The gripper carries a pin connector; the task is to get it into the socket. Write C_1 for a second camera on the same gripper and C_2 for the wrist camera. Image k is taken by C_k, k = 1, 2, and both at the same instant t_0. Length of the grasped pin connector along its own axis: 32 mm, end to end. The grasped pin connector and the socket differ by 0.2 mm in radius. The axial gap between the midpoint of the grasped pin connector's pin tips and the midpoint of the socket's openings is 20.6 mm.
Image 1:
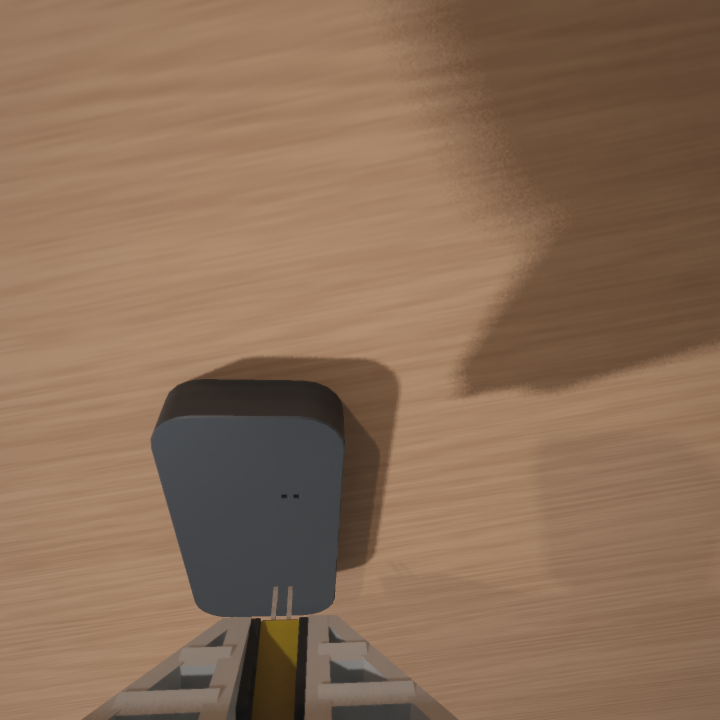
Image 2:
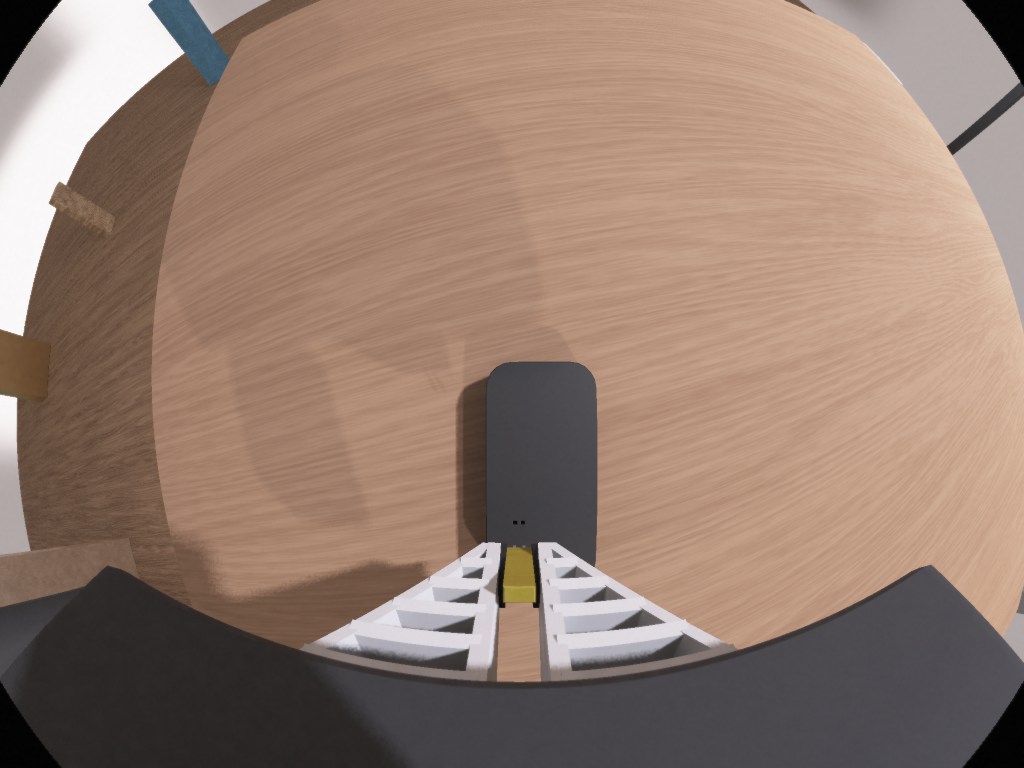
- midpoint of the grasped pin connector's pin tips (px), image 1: [283, 587]
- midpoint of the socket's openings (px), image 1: [290, 496]
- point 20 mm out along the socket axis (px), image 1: [284, 590]
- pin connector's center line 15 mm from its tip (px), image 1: [276, 685]
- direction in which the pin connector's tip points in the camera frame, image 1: [-0.06, -0.61, 0.79]
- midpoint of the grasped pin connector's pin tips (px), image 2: [519, 546]
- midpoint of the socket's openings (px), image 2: [518, 522]
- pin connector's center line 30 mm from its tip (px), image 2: [519, 590]
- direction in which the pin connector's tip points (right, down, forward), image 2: [0.02, 0.14, 0.99]
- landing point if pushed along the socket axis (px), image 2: [519, 528]
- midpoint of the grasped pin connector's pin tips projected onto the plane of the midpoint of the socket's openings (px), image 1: [289, 490]
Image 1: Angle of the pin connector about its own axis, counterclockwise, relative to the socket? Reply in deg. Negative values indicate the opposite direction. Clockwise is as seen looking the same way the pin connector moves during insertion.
0
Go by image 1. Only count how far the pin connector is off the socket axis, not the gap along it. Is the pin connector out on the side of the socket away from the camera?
No
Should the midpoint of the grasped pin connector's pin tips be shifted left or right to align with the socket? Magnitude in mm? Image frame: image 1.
right, 0.3 mm
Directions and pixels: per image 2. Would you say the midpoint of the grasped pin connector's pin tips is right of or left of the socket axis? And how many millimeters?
right, 0.1 mm
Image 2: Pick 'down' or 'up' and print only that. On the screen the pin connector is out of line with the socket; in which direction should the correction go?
up
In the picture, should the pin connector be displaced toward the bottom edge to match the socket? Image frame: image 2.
No
